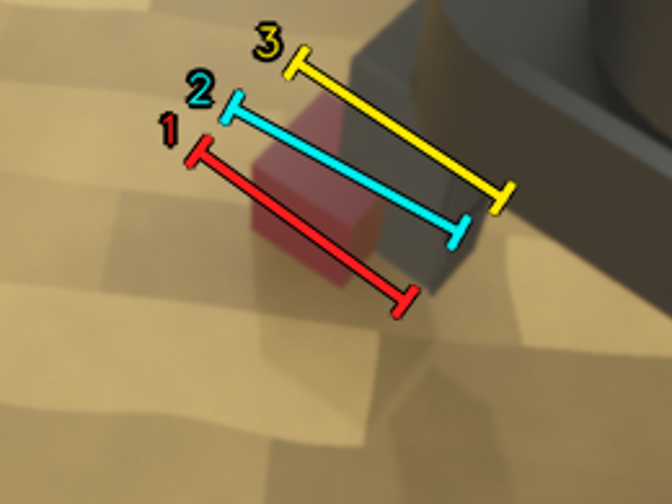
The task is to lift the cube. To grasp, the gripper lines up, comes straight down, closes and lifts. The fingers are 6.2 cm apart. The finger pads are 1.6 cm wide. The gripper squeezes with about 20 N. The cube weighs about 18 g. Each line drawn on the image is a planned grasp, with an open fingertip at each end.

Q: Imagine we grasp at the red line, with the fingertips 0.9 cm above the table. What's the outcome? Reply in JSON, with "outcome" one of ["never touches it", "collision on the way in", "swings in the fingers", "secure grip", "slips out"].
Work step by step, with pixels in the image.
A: Open fingertips: [198, 151] and [405, 301]
Way in: clear.
The fingers overlap it by 1.8 cm from their tips.
Width at the pads: 2.6 cm
Once gripped, the pads press on it head-on.
Weight: about 18 g
Center of mass: [332, 189], 1.0 cm horizontally from the middle of where it's gripped
The pads can hold that.
Answer: {"outcome": "secure grip"}
